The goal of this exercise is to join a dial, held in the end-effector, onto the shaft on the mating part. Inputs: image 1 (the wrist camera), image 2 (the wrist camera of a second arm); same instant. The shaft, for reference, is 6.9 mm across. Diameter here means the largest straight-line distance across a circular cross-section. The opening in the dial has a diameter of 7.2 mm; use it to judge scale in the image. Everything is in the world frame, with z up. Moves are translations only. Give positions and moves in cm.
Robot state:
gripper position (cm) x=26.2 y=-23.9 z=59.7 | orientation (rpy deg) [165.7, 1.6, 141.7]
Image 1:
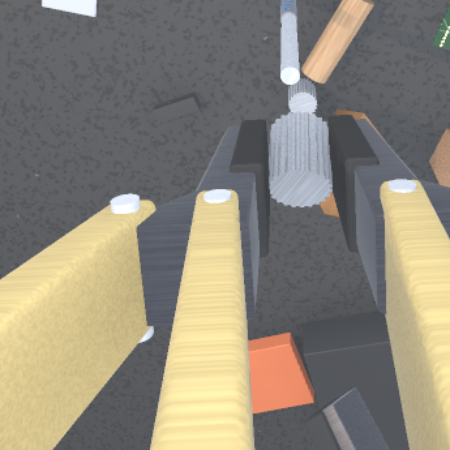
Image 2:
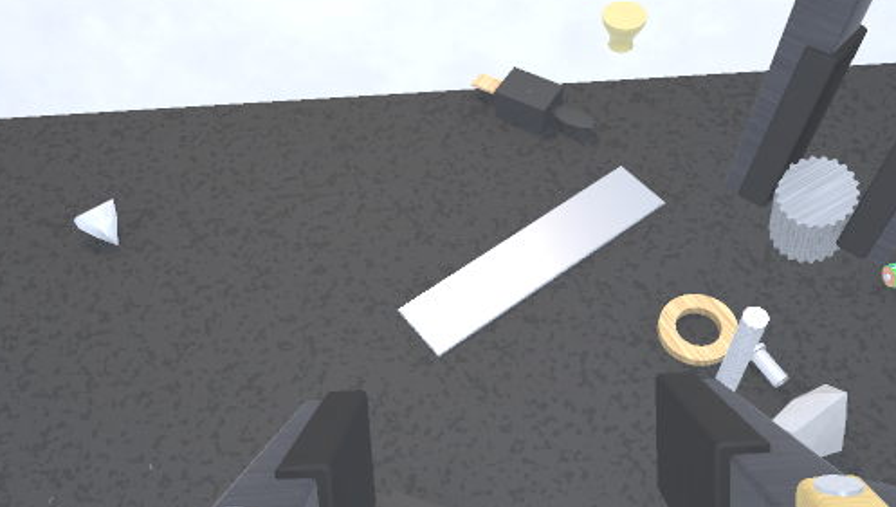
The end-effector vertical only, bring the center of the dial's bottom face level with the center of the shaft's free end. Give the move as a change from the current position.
x=0.0 y=0.0 z=-4.0
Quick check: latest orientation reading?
[165.7, 1.6, 141.7]
